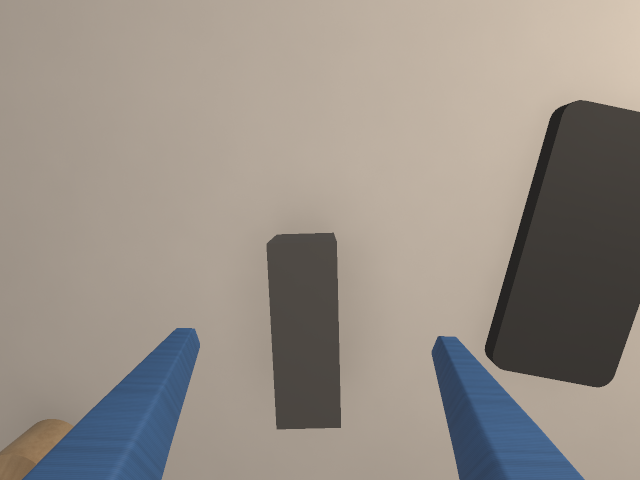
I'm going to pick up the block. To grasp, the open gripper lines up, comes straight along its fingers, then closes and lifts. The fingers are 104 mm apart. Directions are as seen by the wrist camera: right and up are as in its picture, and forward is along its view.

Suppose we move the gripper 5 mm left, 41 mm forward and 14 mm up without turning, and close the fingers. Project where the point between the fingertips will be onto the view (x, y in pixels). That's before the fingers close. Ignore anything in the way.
(307, 292)

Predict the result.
It's held firmly, and lifts cleanly.

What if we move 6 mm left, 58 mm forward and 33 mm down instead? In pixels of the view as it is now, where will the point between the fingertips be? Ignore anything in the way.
(308, 363)

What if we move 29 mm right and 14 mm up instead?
(382, 308)
